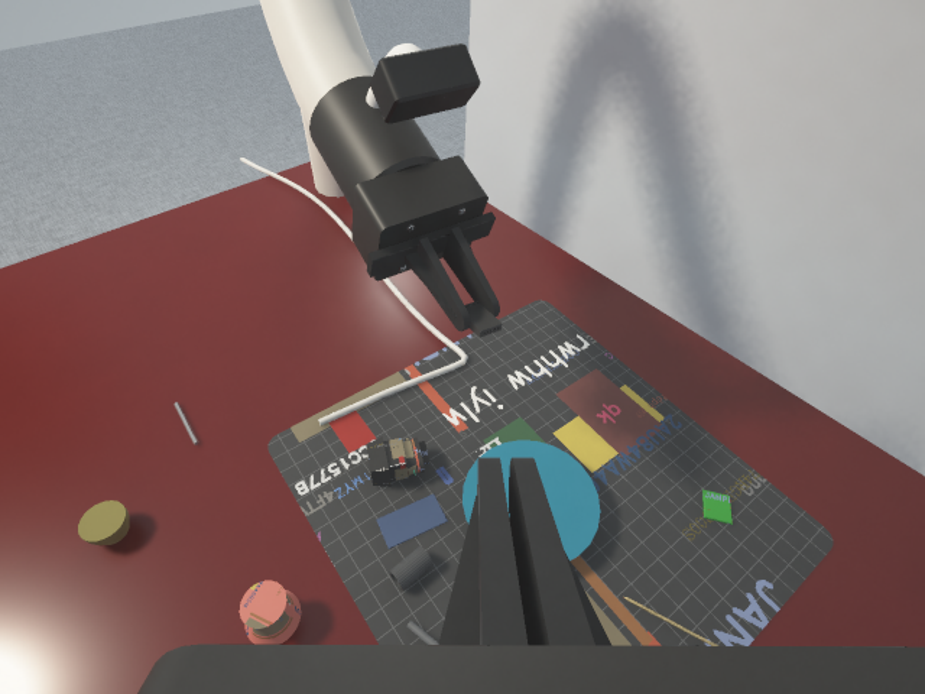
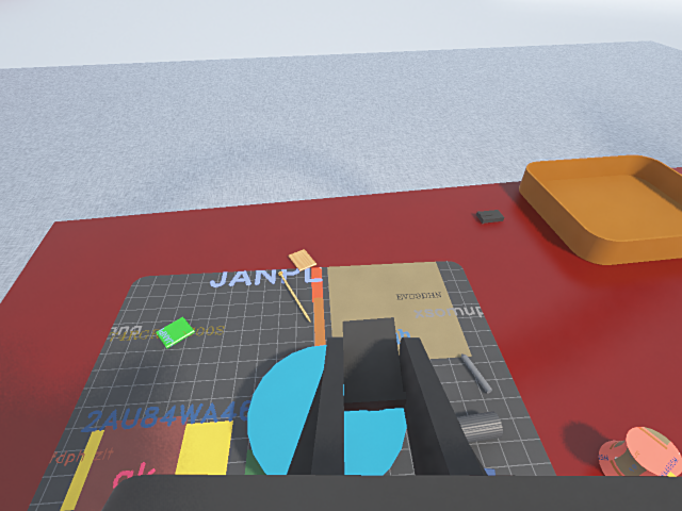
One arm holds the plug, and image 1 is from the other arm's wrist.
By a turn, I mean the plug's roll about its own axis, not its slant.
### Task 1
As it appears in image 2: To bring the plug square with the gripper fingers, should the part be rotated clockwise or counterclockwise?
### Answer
Clockwise

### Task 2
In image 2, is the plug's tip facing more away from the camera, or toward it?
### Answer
Away

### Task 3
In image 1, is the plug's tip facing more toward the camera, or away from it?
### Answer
Toward
